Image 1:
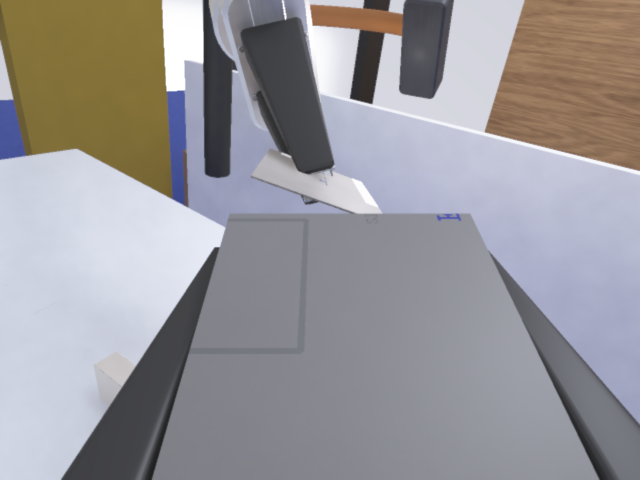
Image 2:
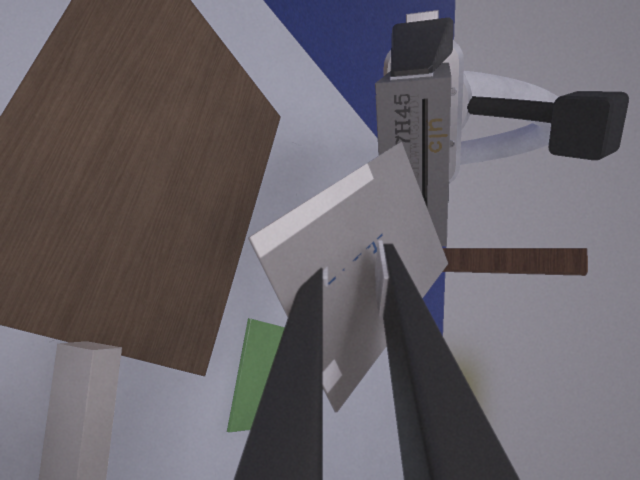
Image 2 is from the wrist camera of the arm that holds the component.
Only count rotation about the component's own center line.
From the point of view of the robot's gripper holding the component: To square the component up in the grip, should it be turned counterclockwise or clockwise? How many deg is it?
clockwise, 29°
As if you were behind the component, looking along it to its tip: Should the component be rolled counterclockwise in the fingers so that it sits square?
no
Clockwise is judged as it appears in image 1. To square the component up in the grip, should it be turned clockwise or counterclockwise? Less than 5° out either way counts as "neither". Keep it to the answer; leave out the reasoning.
counterclockwise
